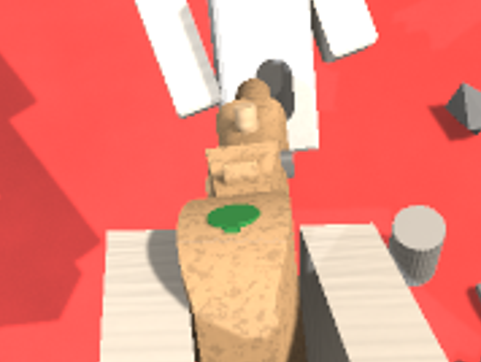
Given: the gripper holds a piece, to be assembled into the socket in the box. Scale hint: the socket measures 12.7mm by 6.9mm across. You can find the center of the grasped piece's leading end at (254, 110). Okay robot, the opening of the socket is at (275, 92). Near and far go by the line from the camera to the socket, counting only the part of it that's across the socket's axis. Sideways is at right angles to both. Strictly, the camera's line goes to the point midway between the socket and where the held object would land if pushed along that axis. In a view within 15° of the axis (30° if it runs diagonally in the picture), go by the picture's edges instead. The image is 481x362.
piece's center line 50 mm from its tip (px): (249, 221)
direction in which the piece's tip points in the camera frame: [0.12, -0.39, 0.91]
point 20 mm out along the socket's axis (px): (289, 124)
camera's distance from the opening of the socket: 20.3 cm
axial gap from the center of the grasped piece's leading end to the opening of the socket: 9.0 mm
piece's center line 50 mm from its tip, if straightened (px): (293, 214)
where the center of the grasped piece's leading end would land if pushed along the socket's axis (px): (249, 96)
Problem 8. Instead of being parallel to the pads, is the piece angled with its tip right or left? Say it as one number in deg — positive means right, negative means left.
+6.7
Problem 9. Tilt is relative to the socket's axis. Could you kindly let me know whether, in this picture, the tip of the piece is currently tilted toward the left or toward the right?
The tip is tilted toward the right.
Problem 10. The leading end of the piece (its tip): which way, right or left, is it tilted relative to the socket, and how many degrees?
Right, 6.6°
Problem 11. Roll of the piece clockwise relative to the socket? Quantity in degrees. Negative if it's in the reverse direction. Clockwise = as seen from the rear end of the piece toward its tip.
-1.7
